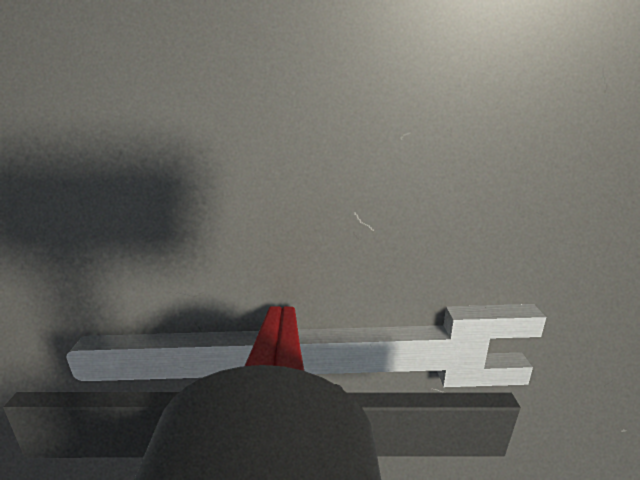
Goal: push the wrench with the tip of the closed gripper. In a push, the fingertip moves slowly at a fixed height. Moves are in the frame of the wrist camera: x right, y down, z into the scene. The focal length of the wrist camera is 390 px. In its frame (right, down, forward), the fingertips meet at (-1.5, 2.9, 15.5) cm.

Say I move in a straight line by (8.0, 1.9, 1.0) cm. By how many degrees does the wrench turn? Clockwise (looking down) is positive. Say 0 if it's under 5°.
8

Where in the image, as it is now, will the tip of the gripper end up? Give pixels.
(471, 350)

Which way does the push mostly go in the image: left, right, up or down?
right

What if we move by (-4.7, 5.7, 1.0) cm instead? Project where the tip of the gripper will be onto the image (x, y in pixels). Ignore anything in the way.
(174, 441)
